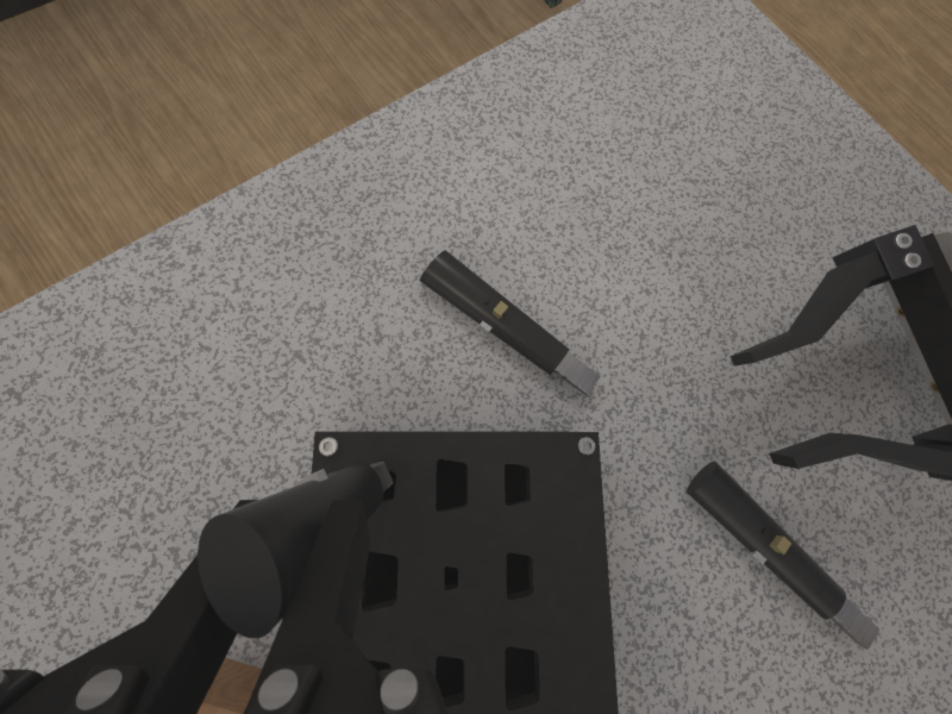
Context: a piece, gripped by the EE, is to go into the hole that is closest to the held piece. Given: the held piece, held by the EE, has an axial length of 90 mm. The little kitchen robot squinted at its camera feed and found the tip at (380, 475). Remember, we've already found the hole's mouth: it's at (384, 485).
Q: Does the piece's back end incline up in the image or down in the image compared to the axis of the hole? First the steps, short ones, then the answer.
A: Tip at (380, 475)
50 mm back along its center line: (331, 510)
If it were straight, that would be at (355, 477)
The difference has a component of 32.8 px down in the image
At about 4.33 px/mm, that's 32.8 / 4.33 = 7.6 mm
Its back end leans asin(7.6 / 50) = 9° that way, so its tip points up in the image
So: Down
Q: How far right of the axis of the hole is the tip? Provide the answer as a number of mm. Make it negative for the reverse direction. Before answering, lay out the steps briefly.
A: Tip at (380, 475), hole at (384, 485)
Gap along the axis ≈ 1.5 mm
Pushed straight in, it lands at (381, 475)
Its miss has a component of 4.0 px left
Scale that way ≈ 2.86 px/mm
Offset = 4.0 / 2.86 = 1.4 mm
So: -1.4
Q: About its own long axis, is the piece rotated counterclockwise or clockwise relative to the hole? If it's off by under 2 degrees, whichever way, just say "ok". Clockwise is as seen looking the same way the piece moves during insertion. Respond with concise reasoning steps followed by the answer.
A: Across its tip, its midline runs from (375, 463) to (386, 488)
Matched to the hole, that would run from (381, 461) to (380, 490)
So it's rolled about 26° counterclockwise
So: Counterclockwise
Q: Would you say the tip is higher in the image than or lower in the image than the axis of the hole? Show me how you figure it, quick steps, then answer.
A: Tip at (380, 475), hole at (384, 485)
Gap along the axis ≈ 1.5 mm
Pushed straight in, it lands at (381, 475)
Its miss has a component of 9.9 px up in the image
Scale that way ≈ 2.92 px/mm
Offset = 9.9 / 2.92 = 3.4 mm
So: Higher
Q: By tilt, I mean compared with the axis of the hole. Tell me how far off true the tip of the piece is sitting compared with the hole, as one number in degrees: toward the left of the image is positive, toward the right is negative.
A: -6°
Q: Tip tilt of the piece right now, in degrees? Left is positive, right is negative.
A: -6°
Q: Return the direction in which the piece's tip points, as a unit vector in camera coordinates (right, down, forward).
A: [0.00, 0.10, 1.00]
